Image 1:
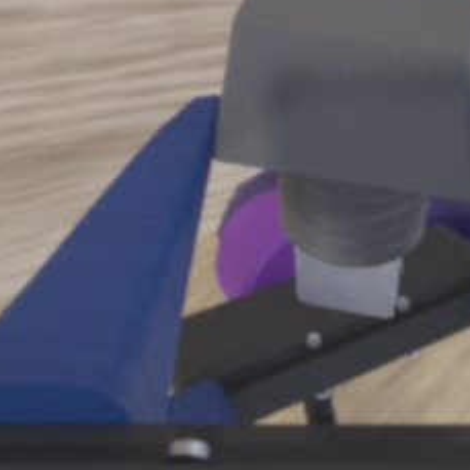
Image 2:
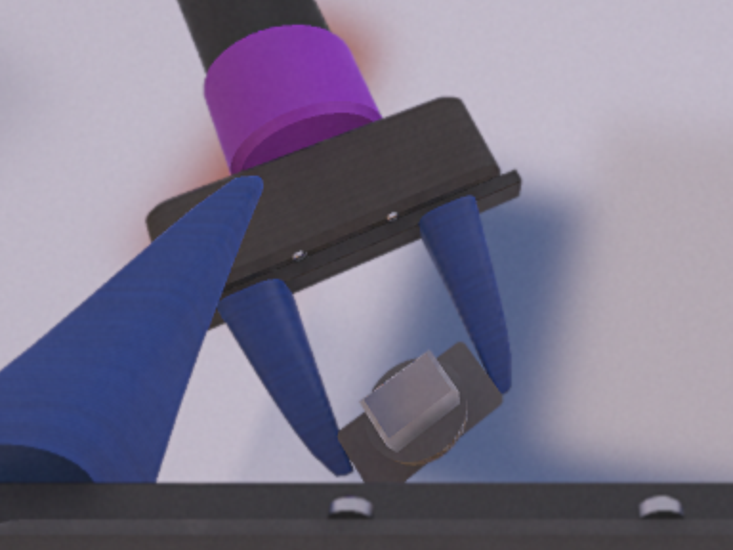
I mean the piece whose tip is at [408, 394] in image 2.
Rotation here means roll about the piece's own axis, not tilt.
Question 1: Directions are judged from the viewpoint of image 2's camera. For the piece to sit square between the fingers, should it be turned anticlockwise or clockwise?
Clockwise

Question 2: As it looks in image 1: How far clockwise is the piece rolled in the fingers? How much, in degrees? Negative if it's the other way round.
11

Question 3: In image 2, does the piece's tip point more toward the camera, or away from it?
Toward

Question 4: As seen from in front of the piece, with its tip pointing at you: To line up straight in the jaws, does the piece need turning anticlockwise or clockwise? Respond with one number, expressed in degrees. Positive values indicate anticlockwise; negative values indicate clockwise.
-11

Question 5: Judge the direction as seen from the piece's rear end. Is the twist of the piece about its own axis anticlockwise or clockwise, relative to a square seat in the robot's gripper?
Clockwise
